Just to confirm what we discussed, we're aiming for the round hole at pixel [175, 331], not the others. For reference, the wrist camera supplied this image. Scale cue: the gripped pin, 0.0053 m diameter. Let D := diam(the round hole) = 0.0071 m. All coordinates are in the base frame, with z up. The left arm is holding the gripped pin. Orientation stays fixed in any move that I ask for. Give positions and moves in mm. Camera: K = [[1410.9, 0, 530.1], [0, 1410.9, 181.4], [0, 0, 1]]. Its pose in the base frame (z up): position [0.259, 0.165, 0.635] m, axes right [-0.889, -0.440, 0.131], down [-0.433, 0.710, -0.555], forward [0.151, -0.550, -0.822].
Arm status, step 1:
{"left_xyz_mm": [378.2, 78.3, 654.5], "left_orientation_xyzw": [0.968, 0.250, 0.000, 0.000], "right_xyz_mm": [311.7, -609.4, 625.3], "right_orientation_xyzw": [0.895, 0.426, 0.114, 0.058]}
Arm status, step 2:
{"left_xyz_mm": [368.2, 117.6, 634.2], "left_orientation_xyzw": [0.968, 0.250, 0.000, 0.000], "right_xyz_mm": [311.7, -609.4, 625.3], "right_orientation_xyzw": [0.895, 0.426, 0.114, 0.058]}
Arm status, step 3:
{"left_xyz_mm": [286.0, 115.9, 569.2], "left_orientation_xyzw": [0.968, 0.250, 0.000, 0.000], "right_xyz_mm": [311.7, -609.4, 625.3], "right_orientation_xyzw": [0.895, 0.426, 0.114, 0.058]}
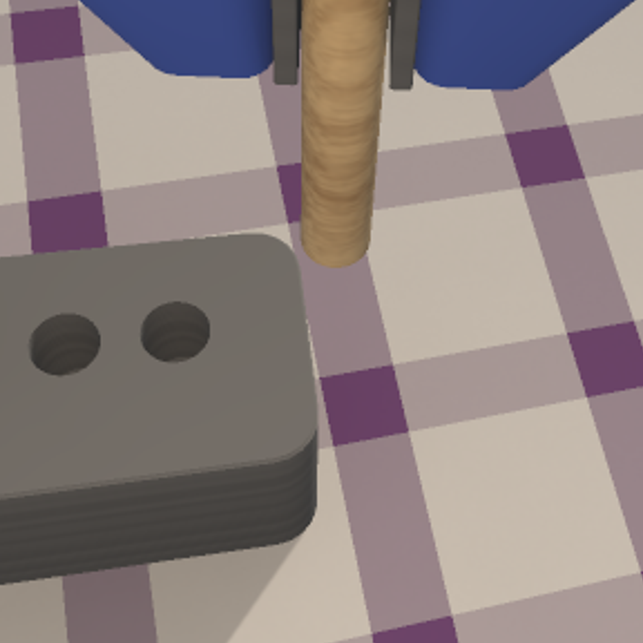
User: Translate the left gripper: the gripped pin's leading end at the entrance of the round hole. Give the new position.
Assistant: [306.2, 112.7, 529.1]

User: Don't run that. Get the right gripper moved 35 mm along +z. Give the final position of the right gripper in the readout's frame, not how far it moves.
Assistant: [311.7, -609.4, 660.3]
